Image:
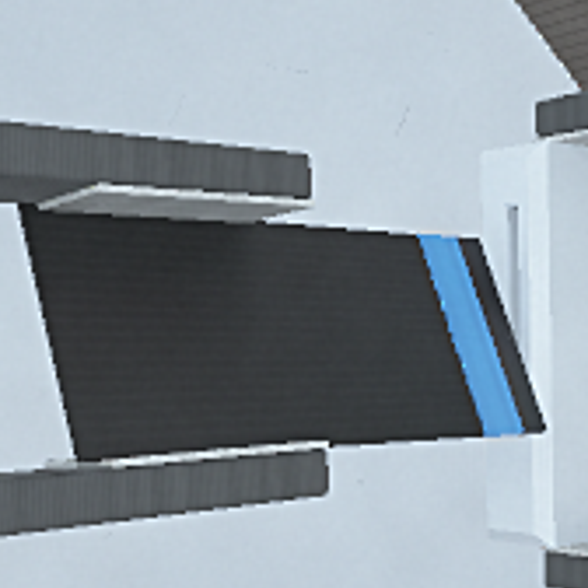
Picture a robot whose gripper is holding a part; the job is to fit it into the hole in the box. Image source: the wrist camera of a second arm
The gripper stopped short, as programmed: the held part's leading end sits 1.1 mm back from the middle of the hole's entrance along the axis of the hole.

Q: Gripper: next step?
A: Twist the part 26° clockwise, as seen from its tail end. Shift the part 2 mm up in the image and 1 mm farther from the camera. Then guide it straight in.

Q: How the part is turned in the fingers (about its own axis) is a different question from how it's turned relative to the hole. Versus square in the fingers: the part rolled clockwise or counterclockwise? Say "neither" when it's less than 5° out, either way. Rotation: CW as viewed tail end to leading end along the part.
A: Counterclockwise

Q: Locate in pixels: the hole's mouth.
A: [513, 316]

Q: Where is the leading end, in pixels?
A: [509, 334]

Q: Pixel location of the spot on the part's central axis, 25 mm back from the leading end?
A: [345, 331]

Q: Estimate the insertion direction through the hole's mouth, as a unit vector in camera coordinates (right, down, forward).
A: [0.68, -0.01, 0.73]

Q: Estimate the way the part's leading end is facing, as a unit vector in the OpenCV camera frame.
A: [0.68, 0.00, 0.74]

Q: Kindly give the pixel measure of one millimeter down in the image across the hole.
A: 8.1

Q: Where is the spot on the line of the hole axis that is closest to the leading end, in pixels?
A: [506, 316]

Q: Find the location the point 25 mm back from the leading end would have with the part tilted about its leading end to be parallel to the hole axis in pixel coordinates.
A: [345, 335]

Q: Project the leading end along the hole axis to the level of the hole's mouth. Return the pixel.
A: [516, 334]
